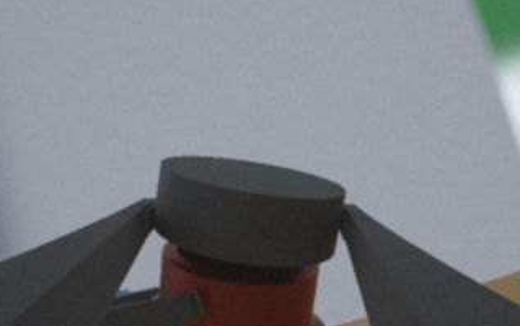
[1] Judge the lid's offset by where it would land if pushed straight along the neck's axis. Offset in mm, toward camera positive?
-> 6.0 mm
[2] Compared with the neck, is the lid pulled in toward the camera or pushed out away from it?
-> Pulled in
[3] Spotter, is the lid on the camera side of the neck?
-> Yes
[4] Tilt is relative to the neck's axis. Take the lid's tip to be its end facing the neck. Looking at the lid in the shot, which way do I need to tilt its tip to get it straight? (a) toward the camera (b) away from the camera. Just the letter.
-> b
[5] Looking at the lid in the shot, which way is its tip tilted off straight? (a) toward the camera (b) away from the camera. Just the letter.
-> a
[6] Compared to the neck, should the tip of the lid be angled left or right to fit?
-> Right.
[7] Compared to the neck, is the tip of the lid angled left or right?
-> Left.
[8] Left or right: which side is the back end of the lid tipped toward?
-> Right
